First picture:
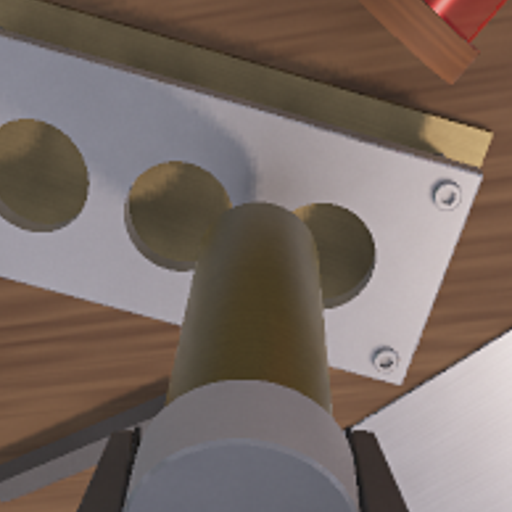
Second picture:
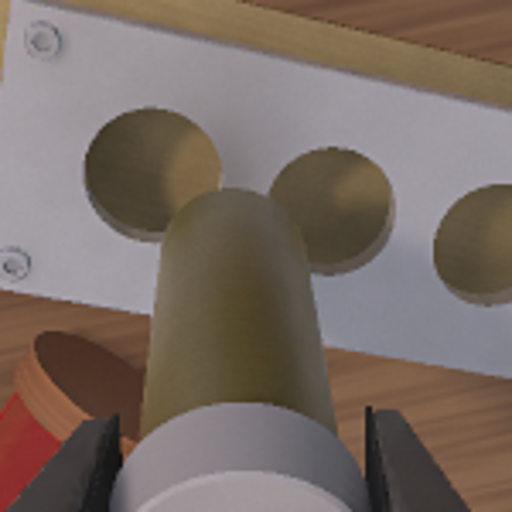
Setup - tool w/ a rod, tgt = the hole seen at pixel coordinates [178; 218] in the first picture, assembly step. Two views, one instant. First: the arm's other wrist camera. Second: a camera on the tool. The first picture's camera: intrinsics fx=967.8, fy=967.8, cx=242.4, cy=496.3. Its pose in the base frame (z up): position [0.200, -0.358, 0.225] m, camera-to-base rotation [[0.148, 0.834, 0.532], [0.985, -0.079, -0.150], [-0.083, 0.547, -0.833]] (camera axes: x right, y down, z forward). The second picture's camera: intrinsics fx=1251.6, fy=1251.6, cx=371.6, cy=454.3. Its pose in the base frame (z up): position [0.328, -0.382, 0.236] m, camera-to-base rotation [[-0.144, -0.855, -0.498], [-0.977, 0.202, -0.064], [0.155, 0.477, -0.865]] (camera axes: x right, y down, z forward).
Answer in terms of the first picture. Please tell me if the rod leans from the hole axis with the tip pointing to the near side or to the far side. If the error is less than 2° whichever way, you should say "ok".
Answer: ok
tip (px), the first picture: (257, 262)
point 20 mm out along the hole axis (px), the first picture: (164, 250)
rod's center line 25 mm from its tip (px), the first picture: (254, 314)
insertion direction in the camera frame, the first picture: [0.08, -0.55, 0.83]
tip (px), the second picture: (233, 258)
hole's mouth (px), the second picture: (330, 213)
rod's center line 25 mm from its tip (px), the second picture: (235, 322)
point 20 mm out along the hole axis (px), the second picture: (346, 252)
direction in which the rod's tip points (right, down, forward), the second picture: [-0.11, -0.48, 0.87]
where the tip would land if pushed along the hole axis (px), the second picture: (225, 213)
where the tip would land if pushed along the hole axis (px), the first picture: (265, 224)
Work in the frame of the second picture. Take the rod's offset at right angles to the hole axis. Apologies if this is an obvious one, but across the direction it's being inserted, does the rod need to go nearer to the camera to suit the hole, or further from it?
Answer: further
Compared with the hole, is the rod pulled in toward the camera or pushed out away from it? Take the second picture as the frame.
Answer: Pulled in
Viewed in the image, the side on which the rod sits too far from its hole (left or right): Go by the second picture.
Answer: Left
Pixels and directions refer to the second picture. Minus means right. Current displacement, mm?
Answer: 17.4 mm
